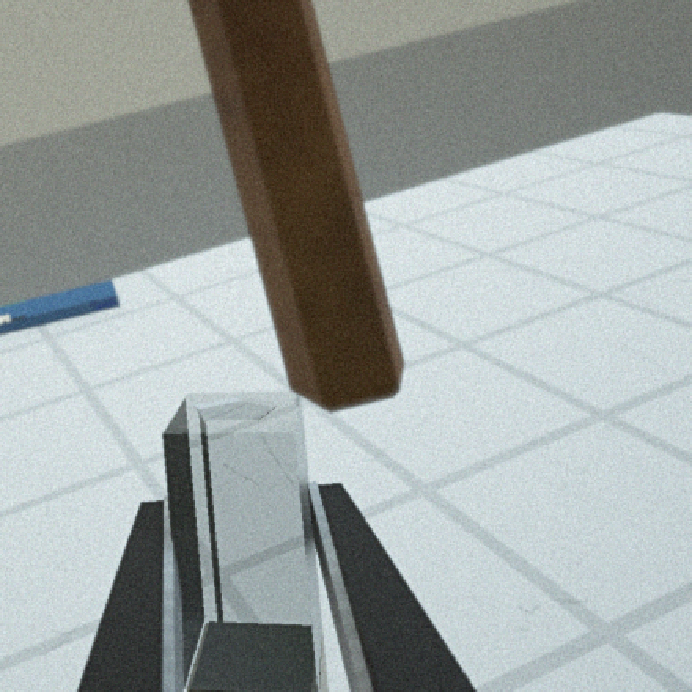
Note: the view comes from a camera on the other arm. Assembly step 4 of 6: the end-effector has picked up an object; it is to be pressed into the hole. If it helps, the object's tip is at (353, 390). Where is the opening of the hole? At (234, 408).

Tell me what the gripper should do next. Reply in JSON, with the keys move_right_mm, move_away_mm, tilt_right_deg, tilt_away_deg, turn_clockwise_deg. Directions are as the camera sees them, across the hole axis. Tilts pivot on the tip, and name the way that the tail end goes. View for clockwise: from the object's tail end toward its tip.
{"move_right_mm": -9.1, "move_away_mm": 38.2, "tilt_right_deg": 9, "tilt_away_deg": 5, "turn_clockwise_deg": 10}
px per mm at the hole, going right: 9.7
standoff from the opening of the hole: 11.8 mm
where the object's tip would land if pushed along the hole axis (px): (371, 583)
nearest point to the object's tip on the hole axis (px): (224, 295)
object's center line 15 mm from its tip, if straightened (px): (330, 146)
